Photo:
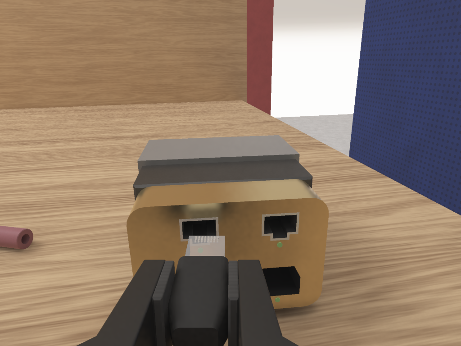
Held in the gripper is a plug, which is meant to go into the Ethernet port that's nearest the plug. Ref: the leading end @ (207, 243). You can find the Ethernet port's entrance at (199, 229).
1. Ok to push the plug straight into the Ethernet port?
No. Tilt the plug's tail end 5.8 degrees right and 2.9 degrees toward the camera, pivoting on its leading end. Shift the plug 2.5 mm left. Then slide it straight in.
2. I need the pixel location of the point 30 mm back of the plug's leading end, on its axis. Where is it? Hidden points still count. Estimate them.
(199, 314)
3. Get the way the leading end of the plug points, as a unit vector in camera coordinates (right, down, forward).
[0.00, -0.38, 0.93]
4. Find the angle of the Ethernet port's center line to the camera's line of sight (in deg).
28.7 degrees
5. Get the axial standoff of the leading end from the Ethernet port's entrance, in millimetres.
10.8 mm
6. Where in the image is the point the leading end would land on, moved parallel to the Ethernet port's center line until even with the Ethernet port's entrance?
(206, 228)
